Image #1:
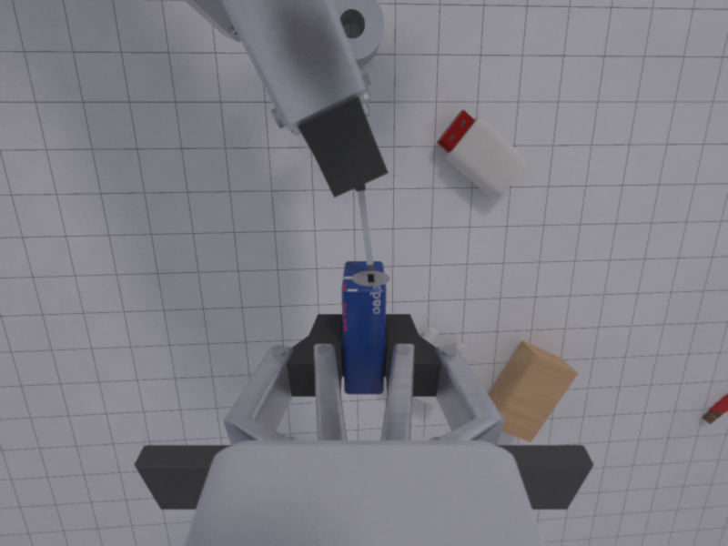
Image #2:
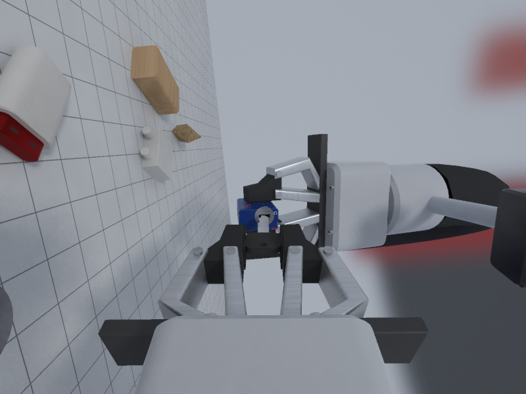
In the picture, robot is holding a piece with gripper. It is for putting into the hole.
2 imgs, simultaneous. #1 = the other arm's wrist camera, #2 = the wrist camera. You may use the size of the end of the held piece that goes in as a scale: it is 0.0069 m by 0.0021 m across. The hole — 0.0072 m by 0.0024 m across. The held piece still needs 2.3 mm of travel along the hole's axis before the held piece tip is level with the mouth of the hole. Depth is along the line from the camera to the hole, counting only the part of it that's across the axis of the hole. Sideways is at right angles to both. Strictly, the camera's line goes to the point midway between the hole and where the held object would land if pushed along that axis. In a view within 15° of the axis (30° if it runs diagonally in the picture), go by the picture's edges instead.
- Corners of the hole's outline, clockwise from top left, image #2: x=258, y=214, x=269, y=214, x=269, y=217, x=259, y=218

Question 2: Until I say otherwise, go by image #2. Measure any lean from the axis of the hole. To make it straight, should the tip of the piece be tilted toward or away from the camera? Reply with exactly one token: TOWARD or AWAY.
AWAY
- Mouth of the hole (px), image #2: x=264, y=216
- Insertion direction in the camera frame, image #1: [0.00, 0.92, 0.39]
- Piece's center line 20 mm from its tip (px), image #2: x=262, y=229
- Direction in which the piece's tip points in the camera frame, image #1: [0.13, 0.95, 0.28]

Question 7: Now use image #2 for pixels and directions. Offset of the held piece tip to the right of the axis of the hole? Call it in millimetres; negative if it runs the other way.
-1.2
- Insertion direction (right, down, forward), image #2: [-0.12, -0.17, 0.98]
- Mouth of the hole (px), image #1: x=370, y=278
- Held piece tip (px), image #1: x=371, y=270
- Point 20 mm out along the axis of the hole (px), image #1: x=371, y=221
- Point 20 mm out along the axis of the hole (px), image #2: x=268, y=224

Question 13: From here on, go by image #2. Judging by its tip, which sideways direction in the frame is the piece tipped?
Right

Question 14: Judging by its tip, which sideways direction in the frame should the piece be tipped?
Left
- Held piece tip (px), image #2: x=262, y=217
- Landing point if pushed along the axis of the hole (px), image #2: x=262, y=216
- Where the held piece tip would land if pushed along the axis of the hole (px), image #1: x=371, y=276

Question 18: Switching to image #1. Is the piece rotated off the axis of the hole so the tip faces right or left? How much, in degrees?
7° right

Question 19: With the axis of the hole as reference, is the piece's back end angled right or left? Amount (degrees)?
7° left
